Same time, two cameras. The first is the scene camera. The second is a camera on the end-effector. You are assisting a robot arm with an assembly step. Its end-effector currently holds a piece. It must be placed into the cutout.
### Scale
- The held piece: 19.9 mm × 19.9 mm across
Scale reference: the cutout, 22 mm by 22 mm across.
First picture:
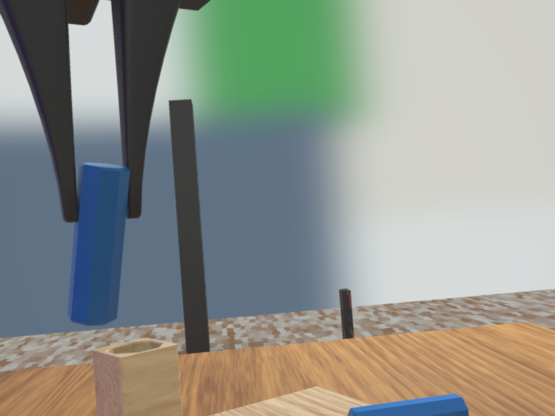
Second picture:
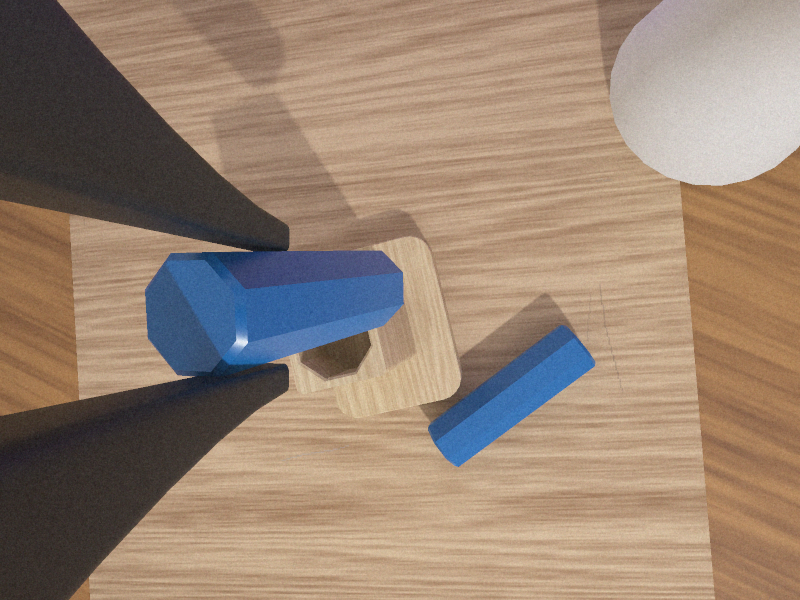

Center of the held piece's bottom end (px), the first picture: (92, 318)
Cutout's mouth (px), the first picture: (134, 346)
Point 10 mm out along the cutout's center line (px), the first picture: (133, 324)
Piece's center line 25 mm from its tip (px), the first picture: (96, 264)
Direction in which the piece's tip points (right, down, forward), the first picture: [-0.12, 0.98, 0.13]
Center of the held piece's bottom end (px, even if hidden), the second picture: (370, 287)
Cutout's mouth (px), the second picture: (331, 338)
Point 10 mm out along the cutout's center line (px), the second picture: (321, 340)
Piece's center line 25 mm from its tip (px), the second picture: (325, 294)
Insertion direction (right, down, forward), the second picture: [0.16, 0.02, 0.99]
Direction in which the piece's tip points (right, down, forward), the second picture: [0.36, -0.08, 0.93]
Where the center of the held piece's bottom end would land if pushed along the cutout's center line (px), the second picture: (379, 289)
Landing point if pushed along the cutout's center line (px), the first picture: (94, 347)

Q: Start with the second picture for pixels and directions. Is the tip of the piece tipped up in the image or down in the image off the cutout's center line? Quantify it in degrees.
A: 6° up

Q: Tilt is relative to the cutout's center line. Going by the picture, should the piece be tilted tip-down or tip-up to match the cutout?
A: tip-down

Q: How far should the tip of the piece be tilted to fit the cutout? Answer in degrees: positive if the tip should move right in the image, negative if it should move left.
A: -12°

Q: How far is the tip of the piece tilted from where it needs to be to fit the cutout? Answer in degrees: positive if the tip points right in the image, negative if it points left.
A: +12°

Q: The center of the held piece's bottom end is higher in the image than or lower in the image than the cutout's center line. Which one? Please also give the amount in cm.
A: 1.44 cm higher

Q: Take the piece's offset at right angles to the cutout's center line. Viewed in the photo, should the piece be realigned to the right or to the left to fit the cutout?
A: Left
